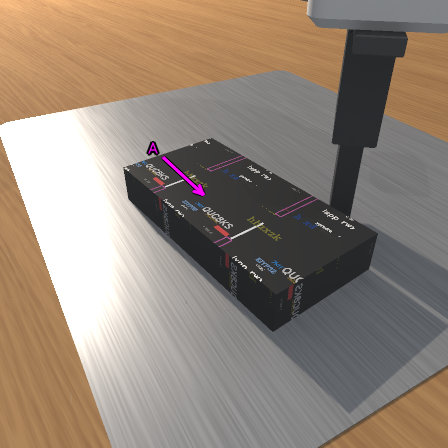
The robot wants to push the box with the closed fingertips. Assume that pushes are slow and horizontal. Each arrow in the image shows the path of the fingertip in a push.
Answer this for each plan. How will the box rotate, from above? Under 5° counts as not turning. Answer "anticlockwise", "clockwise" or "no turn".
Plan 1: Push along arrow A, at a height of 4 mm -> no turn
